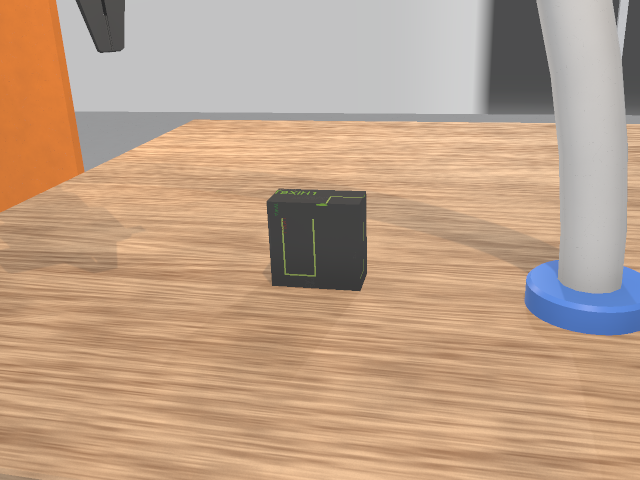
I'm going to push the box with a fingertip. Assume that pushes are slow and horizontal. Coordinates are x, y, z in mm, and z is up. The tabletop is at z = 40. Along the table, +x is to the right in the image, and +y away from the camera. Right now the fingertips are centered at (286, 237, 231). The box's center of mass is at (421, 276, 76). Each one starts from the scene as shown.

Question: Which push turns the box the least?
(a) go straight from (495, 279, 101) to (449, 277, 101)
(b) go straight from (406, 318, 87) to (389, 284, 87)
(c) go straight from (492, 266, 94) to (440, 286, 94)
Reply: (a)
